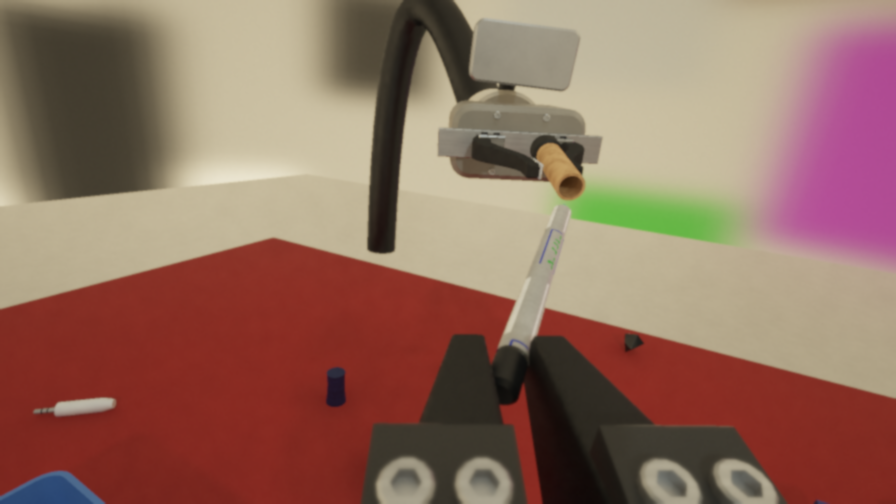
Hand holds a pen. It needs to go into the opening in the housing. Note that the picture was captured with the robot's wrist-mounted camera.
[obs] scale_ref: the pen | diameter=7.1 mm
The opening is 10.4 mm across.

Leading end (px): (564, 204)
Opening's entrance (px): (570, 187)
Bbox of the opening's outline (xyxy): [558, 175, 582, 198]
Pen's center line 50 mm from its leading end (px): (544, 261)
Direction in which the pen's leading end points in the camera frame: [0.35, -0.44, 0.83]
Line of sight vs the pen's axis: 21 degrees
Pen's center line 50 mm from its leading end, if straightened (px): (608, 277)
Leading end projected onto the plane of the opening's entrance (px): (554, 187)
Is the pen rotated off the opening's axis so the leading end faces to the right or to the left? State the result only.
Right
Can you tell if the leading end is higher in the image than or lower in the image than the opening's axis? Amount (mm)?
0 mm
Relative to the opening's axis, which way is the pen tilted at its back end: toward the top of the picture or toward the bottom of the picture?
Up
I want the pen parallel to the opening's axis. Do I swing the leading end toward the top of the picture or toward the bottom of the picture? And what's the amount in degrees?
Up, 4 degrees
